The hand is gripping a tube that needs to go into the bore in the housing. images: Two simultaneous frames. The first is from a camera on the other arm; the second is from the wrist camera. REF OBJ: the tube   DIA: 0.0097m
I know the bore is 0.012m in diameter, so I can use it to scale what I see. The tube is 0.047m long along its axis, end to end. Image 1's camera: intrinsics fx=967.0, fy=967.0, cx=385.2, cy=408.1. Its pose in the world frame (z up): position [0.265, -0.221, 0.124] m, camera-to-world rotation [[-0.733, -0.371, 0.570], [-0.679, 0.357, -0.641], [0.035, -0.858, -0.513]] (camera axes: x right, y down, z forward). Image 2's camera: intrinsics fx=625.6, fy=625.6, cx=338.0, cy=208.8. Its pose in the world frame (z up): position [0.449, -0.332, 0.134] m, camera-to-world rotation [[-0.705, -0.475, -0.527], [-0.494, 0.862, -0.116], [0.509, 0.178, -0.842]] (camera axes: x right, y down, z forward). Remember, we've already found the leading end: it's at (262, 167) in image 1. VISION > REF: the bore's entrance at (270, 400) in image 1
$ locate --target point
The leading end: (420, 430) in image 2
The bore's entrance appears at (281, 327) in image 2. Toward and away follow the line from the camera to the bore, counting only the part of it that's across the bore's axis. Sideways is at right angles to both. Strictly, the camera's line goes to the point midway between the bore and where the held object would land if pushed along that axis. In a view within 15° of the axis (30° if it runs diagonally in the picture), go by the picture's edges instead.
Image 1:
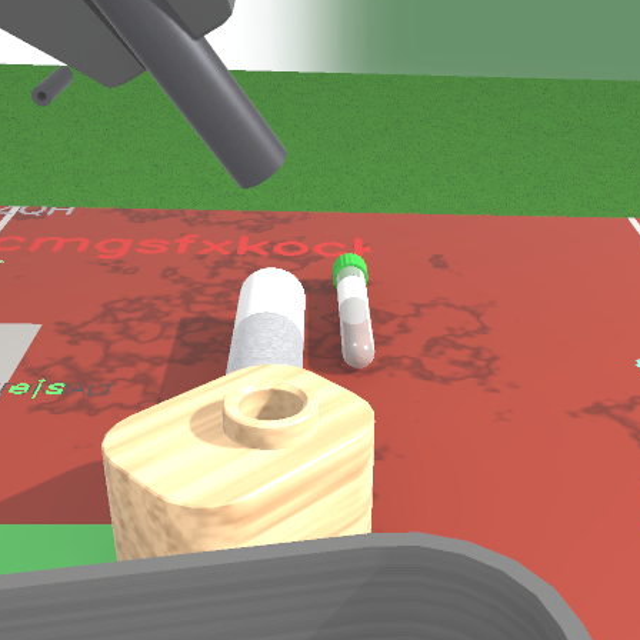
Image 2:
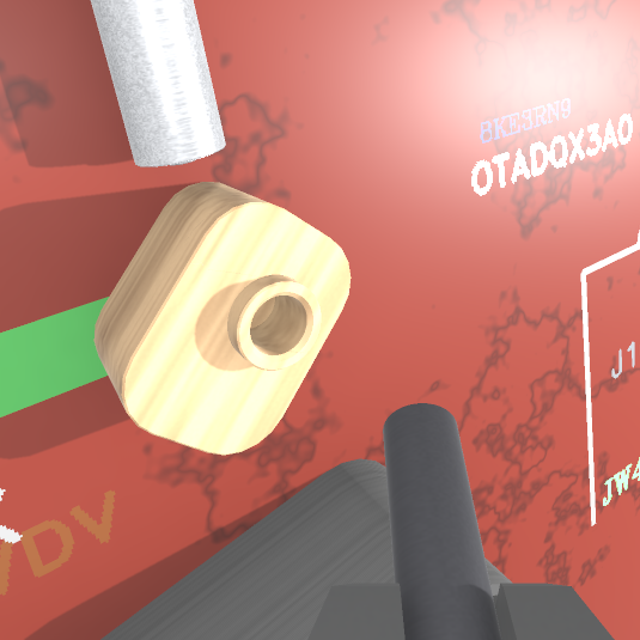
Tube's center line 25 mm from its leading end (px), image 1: (164, 37)
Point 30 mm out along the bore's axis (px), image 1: (265, 247)
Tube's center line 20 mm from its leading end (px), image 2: (441, 584)
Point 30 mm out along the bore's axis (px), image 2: (368, 394)
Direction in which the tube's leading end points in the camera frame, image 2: [0.00, -0.49, 0.87]
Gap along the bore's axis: 43.2 mm
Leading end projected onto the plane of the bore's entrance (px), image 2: (278, 321)
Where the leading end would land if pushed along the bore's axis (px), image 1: (269, 396)
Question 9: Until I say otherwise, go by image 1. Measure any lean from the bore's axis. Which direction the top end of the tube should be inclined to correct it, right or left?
It should be inclined to the right.
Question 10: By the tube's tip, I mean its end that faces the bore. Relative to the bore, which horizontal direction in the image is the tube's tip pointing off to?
Right
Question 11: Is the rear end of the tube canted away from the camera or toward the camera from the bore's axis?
Toward
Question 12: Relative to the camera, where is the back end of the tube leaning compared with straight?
Toward the camera
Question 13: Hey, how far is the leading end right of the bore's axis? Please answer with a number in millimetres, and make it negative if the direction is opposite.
-0.2
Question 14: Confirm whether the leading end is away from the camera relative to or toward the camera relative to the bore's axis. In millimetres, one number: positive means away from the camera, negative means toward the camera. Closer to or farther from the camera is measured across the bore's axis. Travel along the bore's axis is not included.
1.4
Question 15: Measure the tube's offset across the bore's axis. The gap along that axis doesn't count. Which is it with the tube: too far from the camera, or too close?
Too far from the camera, 1.4 mm.
